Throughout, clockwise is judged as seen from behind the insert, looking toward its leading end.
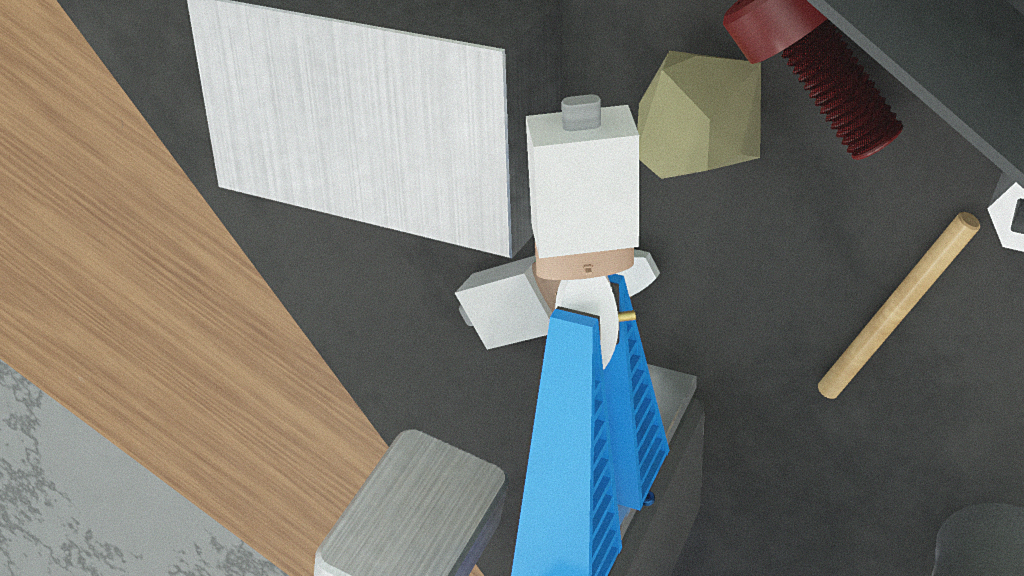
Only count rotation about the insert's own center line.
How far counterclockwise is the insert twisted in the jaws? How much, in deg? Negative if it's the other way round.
-31.1
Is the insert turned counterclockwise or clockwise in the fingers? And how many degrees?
clockwise, 31.1 deg
